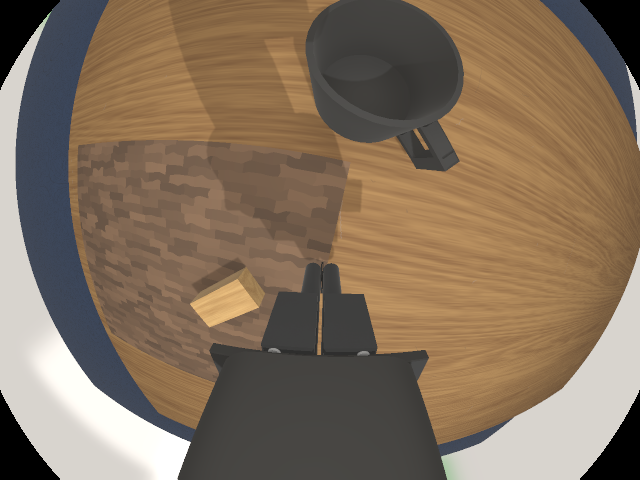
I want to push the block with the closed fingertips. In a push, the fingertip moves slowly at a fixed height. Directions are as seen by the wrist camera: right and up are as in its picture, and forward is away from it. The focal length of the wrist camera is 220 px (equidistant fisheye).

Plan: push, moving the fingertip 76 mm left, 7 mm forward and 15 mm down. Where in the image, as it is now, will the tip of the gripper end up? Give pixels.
[235, 285]

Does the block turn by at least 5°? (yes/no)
yes
